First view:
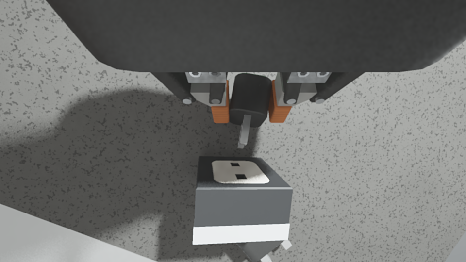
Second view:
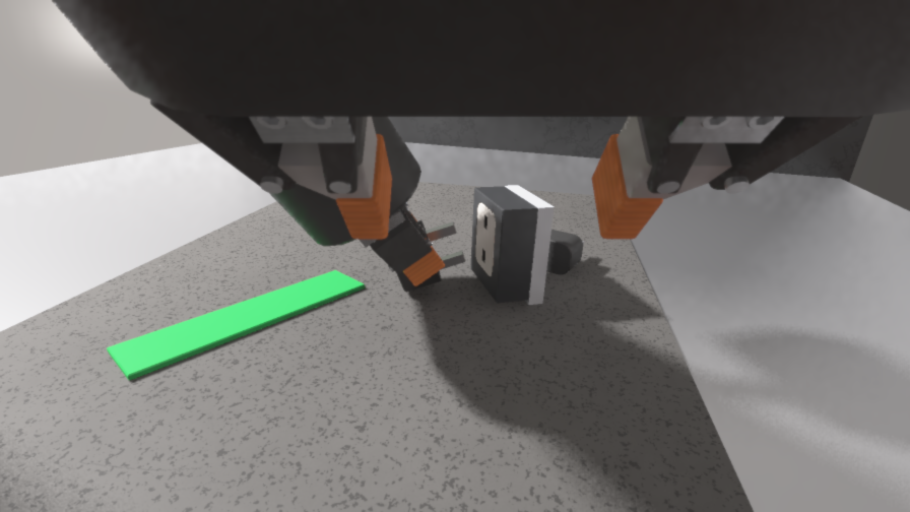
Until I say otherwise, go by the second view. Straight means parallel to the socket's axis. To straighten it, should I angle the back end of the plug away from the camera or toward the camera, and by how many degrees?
Toward the camera, 15 degrees
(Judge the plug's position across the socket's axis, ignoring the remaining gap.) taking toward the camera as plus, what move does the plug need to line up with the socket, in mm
+2.1 mm
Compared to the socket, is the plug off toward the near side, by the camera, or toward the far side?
Toward the far side, 2.1 mm.
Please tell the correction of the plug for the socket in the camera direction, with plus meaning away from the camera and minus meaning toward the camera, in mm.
-2.1 mm
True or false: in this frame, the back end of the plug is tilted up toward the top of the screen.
False
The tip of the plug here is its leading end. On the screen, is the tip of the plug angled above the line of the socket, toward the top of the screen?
Yes
